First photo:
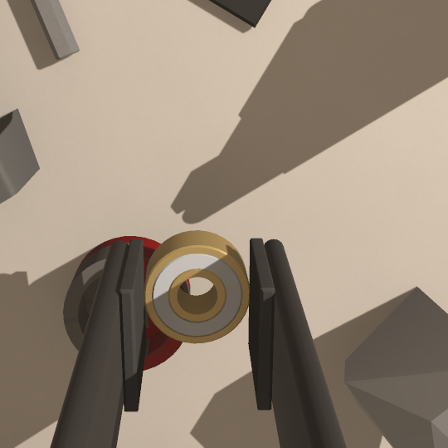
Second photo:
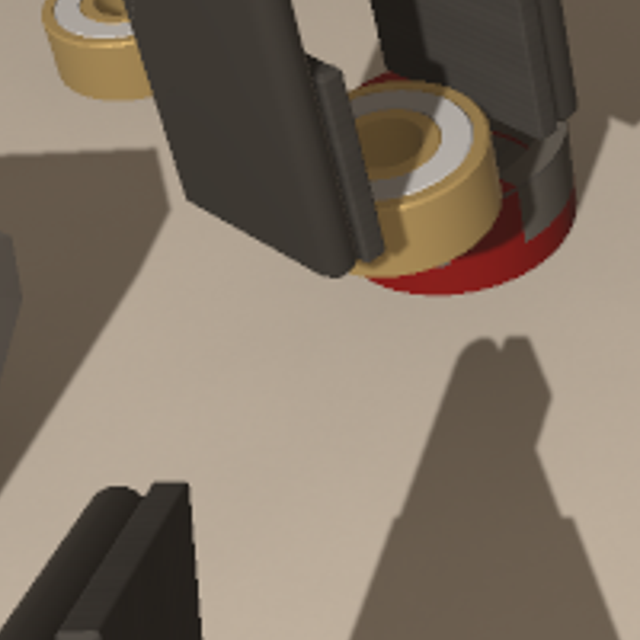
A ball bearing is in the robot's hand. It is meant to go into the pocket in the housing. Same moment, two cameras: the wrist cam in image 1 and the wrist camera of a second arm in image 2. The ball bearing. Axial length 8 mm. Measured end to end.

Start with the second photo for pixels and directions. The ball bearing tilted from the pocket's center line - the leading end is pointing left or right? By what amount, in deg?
2° right
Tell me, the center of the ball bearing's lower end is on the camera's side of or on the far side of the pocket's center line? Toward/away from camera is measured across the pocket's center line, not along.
Camera's side
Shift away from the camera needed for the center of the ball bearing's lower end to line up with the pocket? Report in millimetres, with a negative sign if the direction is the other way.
+16.1
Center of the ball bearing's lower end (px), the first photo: (196, 277)
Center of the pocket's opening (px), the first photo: (126, 315)
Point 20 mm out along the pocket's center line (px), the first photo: (114, 370)
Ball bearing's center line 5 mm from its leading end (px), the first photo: (196, 289)
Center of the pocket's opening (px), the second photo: (441, 130)
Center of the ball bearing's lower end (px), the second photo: (399, 207)
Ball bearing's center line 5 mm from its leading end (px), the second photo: (389, 166)
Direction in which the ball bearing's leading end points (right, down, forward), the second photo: [0.07, 0.76, 0.65]
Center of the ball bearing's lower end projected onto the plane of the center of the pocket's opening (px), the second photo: (405, 239)
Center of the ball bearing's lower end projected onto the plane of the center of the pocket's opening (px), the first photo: (196, 269)
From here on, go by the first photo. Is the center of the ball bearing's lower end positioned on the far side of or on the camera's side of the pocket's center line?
Camera's side
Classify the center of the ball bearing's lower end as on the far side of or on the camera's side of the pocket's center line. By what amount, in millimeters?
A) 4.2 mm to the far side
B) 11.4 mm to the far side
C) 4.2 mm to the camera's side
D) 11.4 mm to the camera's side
D
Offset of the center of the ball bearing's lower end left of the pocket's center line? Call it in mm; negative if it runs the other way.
-12.6
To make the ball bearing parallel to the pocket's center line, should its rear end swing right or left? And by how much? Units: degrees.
2° left
